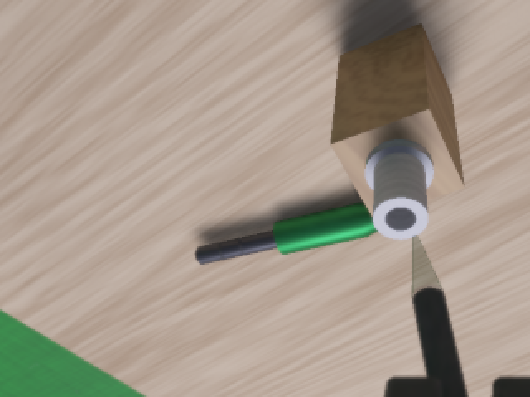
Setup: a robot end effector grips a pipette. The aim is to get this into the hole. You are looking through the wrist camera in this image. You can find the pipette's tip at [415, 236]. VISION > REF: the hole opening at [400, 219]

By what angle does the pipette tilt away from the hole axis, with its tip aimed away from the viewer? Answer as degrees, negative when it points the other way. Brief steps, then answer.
If it were straight, the pipette would be seen about 43° from end-on
It's seen about 45° from end-on
Its rear end leans 45 - 43 = 2° away from the viewer, so its tip points toward the viewer
=> -2
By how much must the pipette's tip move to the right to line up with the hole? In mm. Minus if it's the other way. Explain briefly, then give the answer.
Tip at [415, 236], hole at [400, 219]
Gap along the axis ≈ 13.7 mm
Pushed straight in, it lands at [413, 193]
Its miss has a component of 13.9 px to the right
Scale that way ≈ 4.63 px/mm
Offset = 13.9 / 4.63 = 3.0 mm
=> -3.0
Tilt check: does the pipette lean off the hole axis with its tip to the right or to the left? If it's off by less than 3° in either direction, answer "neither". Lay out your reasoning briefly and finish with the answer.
Tip at [415, 236]
30 mm back along its center line: [441, 360]
If it were straight, that would be at [421, 359]
The difference has a component of 20.0 px to the right
At about 6.02 px/mm, that's 20.0 / 6.02 = 3.3 mm
Its rear end leans asin(3.3 / 30) = 6° that way, so its tip points to the left
=> Left
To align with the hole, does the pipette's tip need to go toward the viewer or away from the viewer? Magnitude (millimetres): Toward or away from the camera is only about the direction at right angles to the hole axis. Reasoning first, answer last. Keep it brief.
Tip at [415, 236], hole at [400, 219]
Gap along the axis ≈ 13.7 mm
Pushed straight in, it lands at [413, 193]
Its miss has a component of 25.6 px toward the viewer
Scale that way ≈ 3.52 px/mm
Offset = 25.6 / 3.52 = 7.3 mm
=> 7.3 mm away
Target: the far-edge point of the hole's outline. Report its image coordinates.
[401, 230]
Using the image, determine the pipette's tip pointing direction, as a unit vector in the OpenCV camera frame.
[-0.11, -0.67, 0.74]
